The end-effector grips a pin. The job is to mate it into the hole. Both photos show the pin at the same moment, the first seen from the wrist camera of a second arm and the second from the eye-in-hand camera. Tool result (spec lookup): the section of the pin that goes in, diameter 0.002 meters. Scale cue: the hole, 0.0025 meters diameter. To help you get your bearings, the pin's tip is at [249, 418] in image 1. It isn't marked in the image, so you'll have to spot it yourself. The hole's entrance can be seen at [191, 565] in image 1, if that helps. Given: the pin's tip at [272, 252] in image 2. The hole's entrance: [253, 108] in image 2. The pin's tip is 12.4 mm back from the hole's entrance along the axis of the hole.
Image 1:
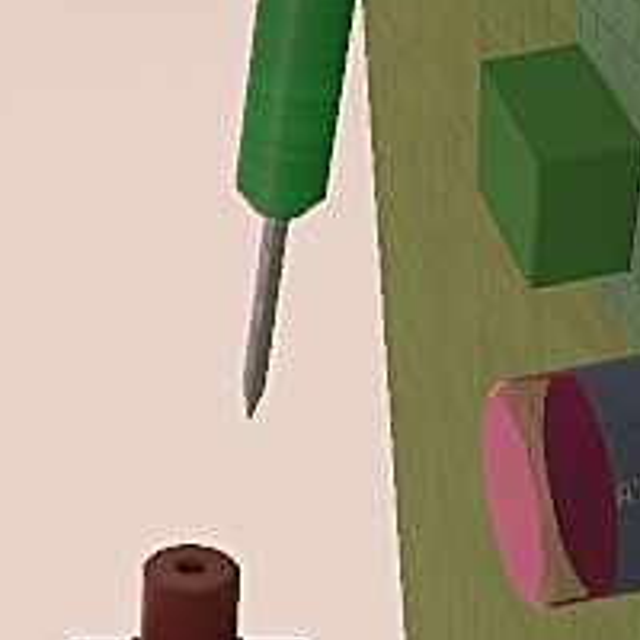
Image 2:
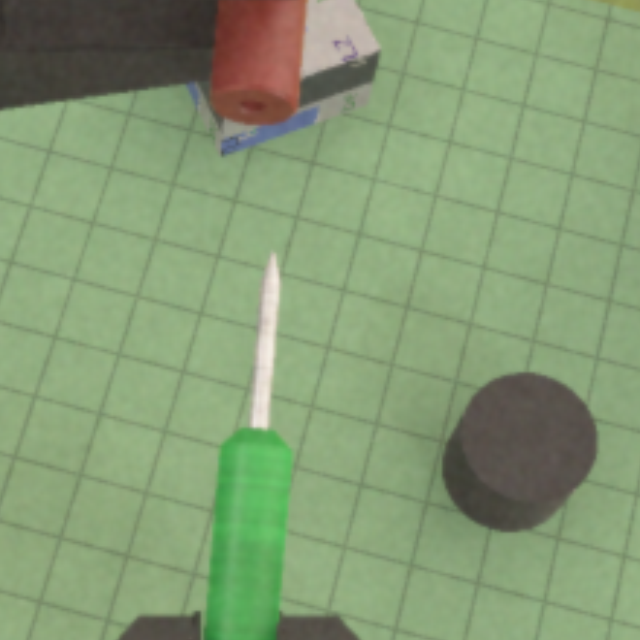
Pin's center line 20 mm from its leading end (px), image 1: [280, 187]
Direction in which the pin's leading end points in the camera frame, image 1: [-0.10, 0.87, 0.49]
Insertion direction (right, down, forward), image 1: [-0.02, 0.86, 0.51]
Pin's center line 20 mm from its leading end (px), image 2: [256, 450]
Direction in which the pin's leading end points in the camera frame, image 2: [0.08, -1.00, 0.01]
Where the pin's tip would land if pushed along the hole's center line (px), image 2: [283, 133]
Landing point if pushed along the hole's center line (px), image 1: [243, 545]
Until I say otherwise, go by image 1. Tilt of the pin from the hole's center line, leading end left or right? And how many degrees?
4.6° left
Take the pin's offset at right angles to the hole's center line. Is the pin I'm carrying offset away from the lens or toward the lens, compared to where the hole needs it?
It's offset away from the lens.
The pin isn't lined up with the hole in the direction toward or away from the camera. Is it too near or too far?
Too far
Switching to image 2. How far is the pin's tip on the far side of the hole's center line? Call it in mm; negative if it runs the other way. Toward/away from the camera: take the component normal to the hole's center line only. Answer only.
5.1
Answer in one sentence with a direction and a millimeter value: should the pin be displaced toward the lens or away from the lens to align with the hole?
It should be displaced 5.1 mm toward the lens.
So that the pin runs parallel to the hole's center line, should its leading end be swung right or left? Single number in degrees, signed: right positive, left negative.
0.5
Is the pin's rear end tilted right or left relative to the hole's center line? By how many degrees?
0.5° right
